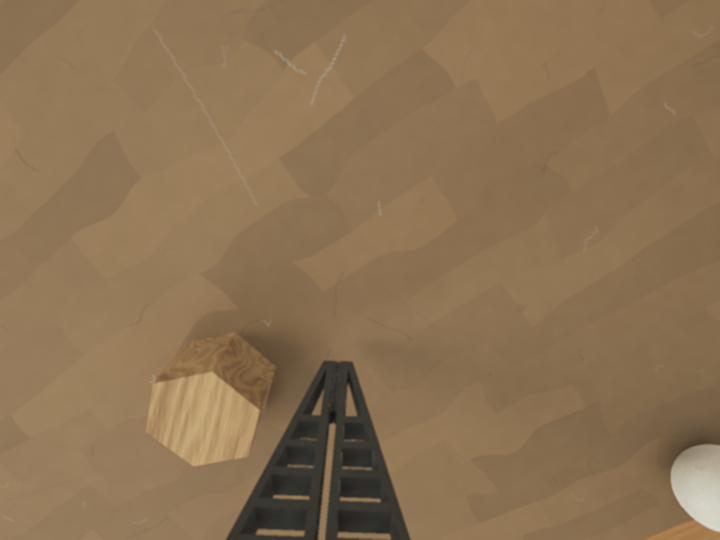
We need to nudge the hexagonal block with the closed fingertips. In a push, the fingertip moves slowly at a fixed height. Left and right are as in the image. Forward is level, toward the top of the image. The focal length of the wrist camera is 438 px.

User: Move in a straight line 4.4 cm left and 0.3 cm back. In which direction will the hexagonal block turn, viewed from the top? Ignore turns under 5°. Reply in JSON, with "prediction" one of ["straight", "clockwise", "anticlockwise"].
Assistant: {"prediction": "anticlockwise"}

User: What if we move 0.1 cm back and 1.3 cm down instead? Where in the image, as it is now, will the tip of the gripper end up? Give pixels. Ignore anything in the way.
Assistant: (340, 351)
